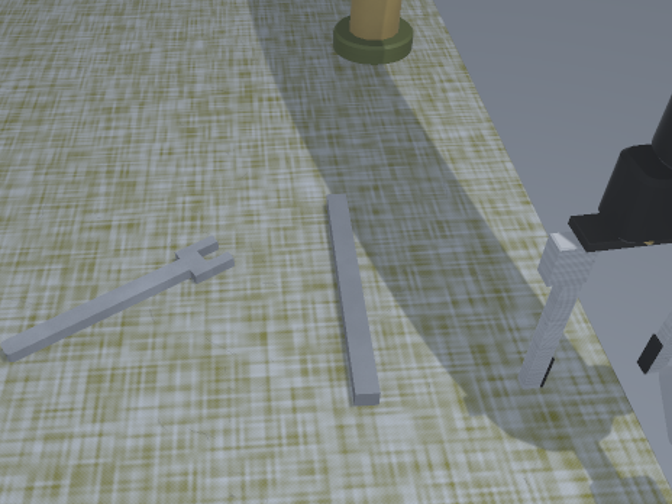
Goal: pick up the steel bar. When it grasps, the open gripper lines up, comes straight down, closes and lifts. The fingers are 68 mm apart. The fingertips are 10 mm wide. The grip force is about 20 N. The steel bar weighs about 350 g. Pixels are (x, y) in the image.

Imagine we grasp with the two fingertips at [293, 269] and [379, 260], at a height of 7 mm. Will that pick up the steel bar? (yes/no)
yes
